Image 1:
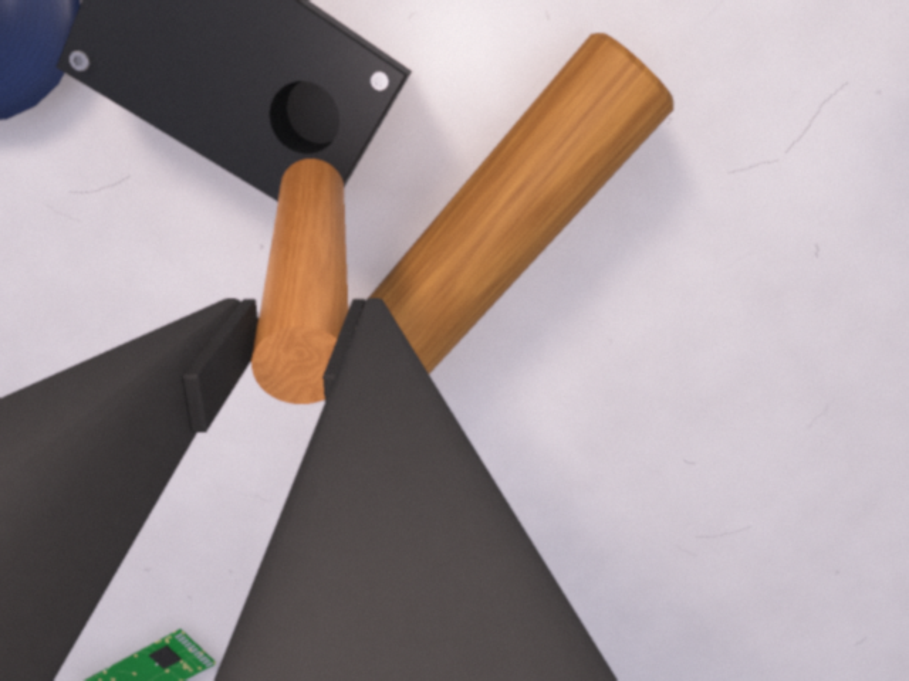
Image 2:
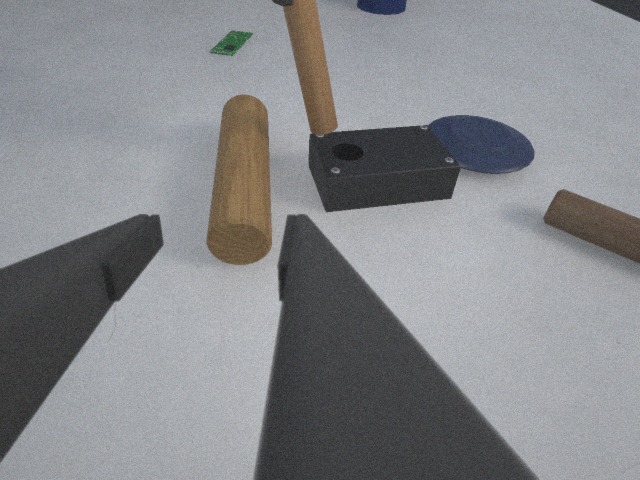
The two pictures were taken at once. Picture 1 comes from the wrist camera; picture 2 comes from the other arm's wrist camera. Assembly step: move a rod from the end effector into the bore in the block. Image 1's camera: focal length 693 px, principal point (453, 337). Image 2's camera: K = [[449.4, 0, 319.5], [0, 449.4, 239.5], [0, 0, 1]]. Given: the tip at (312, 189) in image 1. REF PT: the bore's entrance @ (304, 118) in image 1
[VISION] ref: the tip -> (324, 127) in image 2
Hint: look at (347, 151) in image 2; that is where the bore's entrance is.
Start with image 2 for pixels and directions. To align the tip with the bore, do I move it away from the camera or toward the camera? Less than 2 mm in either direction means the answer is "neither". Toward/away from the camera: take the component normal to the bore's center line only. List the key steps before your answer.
Image 2: tip at (324, 127), bore at (347, 151)
Image 1: tip at (312, 189), bore at (304, 118)
Let g be the gap along the axis, d the offset away from image 2's camera, and s the offset to the right in image 2
s ≈ -15.3 mm
In image 2 it looks 13.0 mm out along the axis: 0.85 g + 0.52 d + 0.02 s = 13.0
In image 1 it looks 7.2 mm out along the axis: 0.22 g + 0.94 d + 0.25 s = 7.2
Solving: g = 9.9 mm, d = 9.4 mm
Answer: Toward
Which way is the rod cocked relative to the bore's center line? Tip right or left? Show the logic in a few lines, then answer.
Tip at (324, 127)
50 mm back along its center line: (307, 43)
If it were straight, that would be at (329, 42)
The difference has a component of 21.8 px left
At about 1.87 px/mm, that's 21.8 / 1.87 = 11.7 mm
Its back end leans asin(11.7 / 50) = 14° that way, so its tip points right
Answer: Right
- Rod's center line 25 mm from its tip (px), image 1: (310, 227)
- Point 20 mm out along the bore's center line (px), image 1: (288, 126)
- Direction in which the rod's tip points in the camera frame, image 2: [0.19, 0.74, 0.65]
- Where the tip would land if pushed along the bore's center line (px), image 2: (323, 141)
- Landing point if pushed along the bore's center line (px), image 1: (319, 182)
